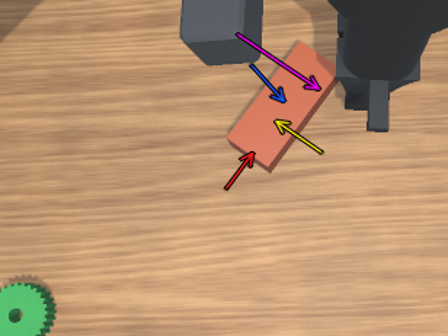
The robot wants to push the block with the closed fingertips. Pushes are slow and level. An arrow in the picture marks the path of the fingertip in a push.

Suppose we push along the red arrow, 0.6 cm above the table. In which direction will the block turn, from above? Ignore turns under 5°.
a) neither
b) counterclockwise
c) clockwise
a

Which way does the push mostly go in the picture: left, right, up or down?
up

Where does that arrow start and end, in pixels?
From [226, 188] to [252, 153]
